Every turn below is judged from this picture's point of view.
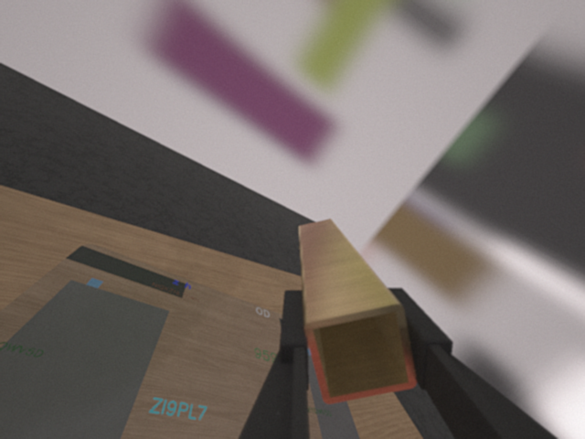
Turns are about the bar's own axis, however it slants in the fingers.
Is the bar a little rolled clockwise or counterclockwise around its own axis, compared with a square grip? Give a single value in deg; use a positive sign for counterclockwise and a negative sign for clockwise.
12
